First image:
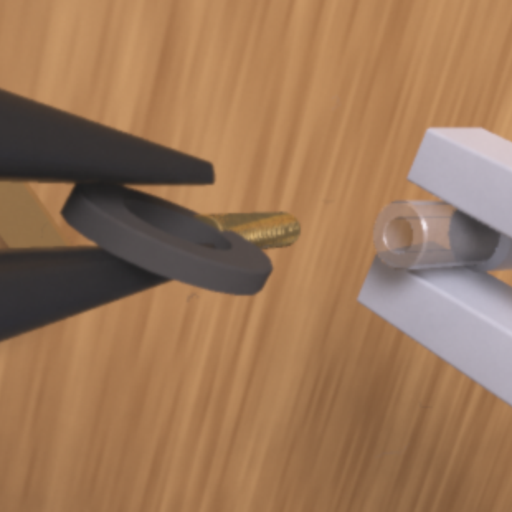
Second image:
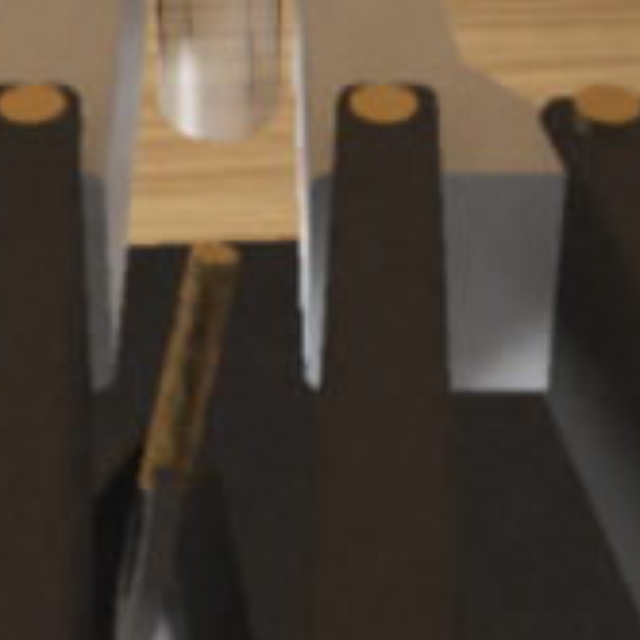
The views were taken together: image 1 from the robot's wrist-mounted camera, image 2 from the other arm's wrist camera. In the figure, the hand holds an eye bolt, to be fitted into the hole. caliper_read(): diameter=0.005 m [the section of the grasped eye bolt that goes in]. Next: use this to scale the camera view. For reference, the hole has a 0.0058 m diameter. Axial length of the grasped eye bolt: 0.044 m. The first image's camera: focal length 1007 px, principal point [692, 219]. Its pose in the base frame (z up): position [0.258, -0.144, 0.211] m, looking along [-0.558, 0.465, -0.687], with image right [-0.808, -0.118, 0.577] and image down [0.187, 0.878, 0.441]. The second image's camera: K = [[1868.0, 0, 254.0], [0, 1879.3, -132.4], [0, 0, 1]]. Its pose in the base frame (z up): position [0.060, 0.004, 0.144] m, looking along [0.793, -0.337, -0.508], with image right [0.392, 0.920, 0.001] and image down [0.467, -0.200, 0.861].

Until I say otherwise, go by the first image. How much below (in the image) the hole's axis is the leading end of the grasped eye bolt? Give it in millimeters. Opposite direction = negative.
-1.3

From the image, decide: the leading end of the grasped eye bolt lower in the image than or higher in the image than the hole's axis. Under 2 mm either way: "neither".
neither

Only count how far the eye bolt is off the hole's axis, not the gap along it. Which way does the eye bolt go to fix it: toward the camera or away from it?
Toward the camera, 0.8 mm.

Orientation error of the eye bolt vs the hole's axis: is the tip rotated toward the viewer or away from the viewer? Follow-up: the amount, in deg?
28.0 degrees away

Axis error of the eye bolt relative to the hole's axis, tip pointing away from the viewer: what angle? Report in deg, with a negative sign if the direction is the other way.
+28.0
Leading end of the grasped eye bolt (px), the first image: [283, 229]
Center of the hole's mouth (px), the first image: [398, 235]
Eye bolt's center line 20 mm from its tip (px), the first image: [224, 233]
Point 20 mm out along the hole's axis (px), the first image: [300, 238]
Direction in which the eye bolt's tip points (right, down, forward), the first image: [-0.05, -0.02, 1.00]
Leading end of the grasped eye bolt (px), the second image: [216, 251]
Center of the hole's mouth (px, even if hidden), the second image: [220, 101]
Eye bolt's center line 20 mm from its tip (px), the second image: [175, 429]
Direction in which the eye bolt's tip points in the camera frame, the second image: [0.21, -0.96, -0.20]
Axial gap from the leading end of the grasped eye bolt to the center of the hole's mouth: 22.2 mm
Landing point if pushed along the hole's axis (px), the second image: [213, 90]
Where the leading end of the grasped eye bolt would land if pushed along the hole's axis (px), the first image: [393, 227]
